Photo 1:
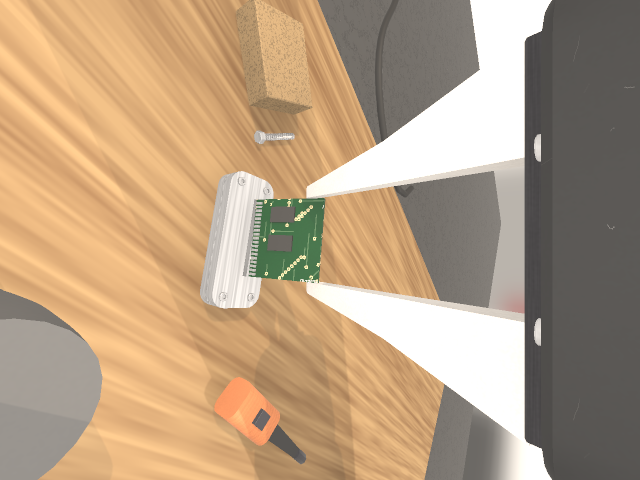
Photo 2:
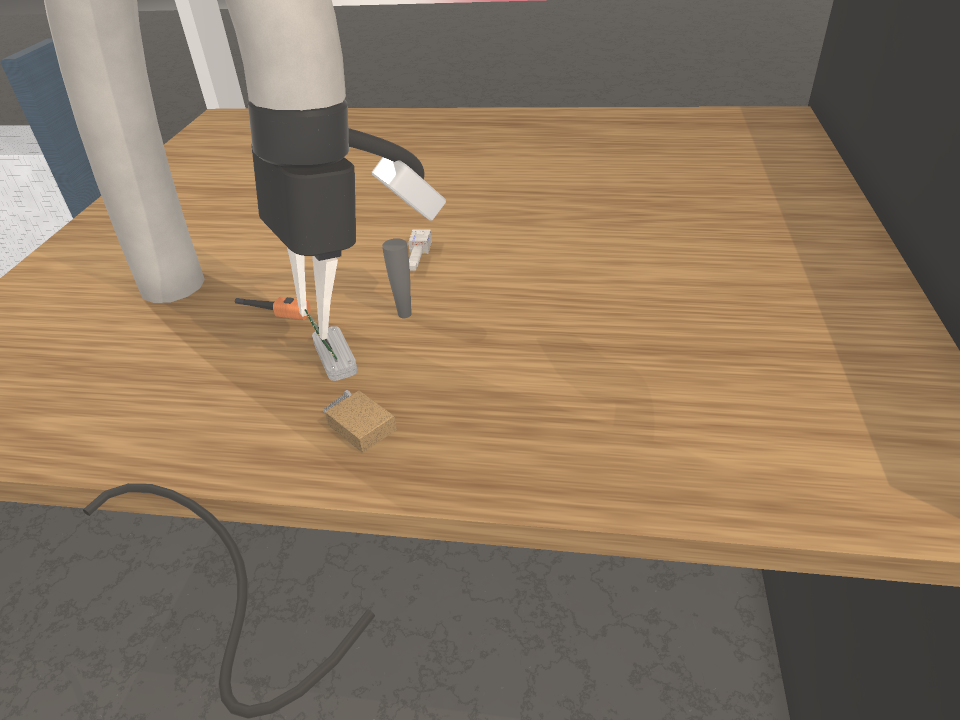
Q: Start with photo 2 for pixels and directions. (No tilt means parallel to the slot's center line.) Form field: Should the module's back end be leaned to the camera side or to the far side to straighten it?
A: The back end should be leaned 4.0° to the far side.
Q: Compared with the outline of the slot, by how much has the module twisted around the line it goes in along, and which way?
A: Anticlockwise, 2.3°.
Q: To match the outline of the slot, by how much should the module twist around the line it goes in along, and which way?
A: Clockwise, 2.3°.
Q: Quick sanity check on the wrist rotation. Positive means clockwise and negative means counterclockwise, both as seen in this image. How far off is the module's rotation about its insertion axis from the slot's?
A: -2.3°
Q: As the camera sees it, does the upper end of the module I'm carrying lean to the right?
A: No
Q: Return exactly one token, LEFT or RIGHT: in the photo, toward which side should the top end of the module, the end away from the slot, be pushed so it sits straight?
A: RIGHT
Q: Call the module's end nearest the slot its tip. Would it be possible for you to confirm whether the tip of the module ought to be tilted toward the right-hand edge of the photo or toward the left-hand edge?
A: It ought to be tilted toward the left-hand edge.
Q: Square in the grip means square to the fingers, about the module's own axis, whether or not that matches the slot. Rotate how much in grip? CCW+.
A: +7.2°
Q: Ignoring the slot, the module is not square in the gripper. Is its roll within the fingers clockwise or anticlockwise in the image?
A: Clockwise
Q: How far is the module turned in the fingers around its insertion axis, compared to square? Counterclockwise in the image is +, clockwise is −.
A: -7.2°
